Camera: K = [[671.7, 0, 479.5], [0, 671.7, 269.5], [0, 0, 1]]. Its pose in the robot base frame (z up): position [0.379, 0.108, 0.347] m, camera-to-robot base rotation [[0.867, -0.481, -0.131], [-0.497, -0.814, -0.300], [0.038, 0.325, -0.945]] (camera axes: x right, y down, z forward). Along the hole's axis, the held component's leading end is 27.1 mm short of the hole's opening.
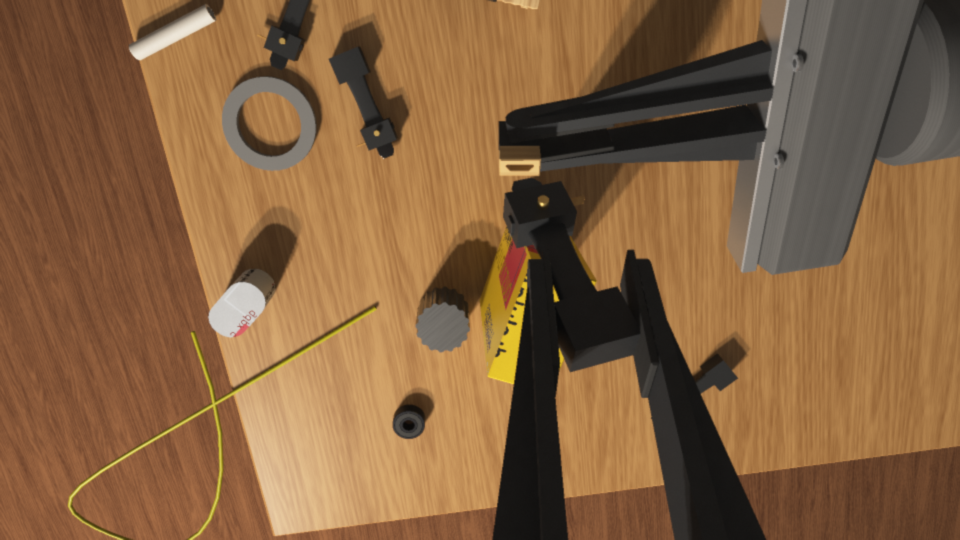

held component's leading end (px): (522, 180)
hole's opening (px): (520, 168)
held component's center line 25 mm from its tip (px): (557, 252)
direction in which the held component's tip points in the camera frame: [-0.30, -0.77, 0.57]
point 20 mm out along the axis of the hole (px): (522, 206)
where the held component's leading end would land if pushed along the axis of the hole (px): (518, 128)
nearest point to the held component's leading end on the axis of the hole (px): (523, 222)
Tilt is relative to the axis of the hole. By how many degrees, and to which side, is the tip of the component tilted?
16.3° to the left
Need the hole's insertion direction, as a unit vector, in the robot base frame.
[0.23, 0.31, -0.92]
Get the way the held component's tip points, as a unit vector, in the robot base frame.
[0.04, 0.60, -0.80]
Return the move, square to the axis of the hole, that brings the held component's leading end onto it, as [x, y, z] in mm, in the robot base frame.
[-5.3, -11.5, -5.2]
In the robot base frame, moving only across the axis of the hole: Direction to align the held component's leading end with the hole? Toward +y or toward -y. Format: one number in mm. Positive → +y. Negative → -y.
-11.5
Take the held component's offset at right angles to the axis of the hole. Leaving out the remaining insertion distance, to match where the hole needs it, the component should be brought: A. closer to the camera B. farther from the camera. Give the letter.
B
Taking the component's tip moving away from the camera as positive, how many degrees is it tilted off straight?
-13.5°
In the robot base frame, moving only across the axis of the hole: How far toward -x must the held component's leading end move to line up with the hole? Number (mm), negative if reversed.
5.3
